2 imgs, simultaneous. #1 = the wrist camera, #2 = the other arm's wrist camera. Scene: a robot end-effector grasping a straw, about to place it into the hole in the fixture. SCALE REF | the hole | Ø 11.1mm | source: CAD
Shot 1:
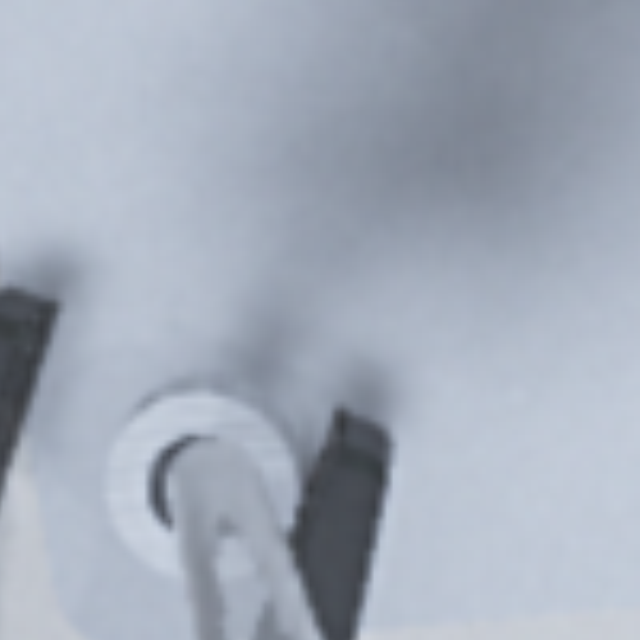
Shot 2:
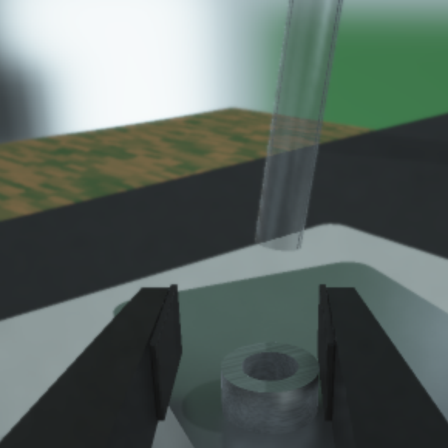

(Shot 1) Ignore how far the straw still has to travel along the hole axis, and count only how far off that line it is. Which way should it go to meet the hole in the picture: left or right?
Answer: Left

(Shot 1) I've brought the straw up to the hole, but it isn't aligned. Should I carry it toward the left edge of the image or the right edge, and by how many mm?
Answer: The left edge, 3.7 mm

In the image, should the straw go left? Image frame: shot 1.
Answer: Yes

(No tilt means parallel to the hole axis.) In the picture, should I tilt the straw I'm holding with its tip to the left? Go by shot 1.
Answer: No

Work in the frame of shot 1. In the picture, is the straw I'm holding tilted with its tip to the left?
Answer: Yes

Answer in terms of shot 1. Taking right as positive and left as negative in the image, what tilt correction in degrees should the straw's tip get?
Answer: 8.7°

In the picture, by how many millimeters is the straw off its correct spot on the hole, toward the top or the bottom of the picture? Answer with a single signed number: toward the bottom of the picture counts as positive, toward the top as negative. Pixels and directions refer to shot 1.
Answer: -6.1 mm

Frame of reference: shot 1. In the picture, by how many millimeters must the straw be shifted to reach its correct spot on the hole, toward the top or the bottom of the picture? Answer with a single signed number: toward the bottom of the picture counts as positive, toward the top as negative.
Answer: +6.1 mm

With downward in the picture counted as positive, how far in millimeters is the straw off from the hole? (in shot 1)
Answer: -6.1 mm
